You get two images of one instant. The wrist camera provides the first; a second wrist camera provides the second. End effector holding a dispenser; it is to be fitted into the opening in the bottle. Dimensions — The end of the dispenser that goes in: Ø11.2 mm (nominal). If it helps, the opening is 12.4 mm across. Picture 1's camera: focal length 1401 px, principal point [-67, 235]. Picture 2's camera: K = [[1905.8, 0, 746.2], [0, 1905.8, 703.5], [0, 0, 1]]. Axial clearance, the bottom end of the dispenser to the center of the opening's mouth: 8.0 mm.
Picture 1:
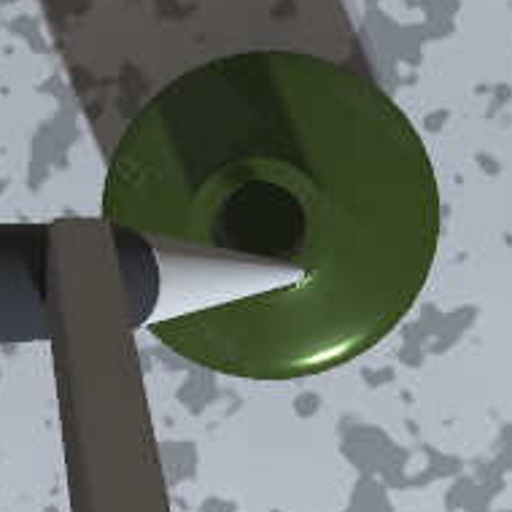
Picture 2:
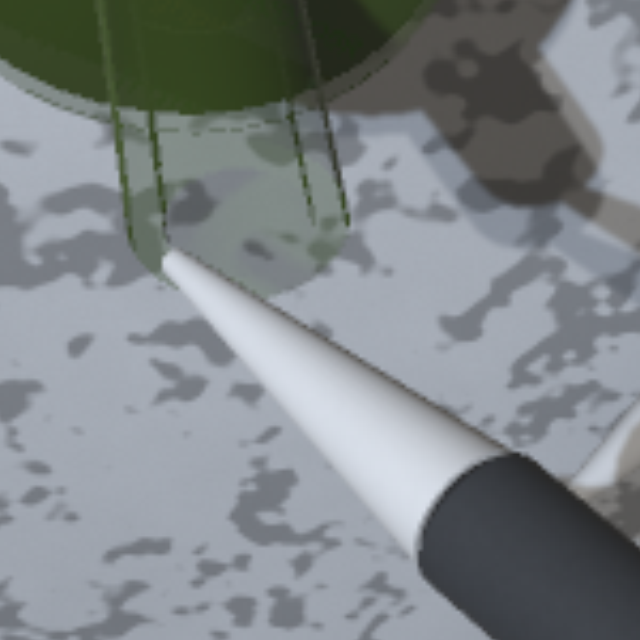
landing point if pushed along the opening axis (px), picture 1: [296, 268]
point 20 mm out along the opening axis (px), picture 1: [252, 234]
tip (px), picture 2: [173, 260]
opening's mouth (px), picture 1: [257, 227]
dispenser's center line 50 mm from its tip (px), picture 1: [24, 282]
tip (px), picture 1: [296, 272]

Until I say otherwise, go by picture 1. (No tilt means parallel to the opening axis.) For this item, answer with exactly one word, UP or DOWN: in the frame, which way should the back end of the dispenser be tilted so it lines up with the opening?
DOWN

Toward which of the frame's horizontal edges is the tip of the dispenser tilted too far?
Toward the bottom edge
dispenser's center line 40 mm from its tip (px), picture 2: [521, 555]
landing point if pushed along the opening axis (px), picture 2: [162, 189]

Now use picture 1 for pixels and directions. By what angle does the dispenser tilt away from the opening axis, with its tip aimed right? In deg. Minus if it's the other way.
32.1

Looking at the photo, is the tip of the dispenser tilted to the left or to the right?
To the right.

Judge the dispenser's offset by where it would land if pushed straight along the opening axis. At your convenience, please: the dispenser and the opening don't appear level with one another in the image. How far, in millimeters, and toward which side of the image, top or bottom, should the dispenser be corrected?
Toward the top, 5.3 mm

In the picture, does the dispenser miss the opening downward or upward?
It misses downward in the picture.
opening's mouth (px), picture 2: [239, 224]
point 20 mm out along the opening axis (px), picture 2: [271, 405]

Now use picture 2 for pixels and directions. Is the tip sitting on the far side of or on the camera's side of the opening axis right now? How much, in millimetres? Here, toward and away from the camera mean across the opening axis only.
camera's side, 4.6 mm
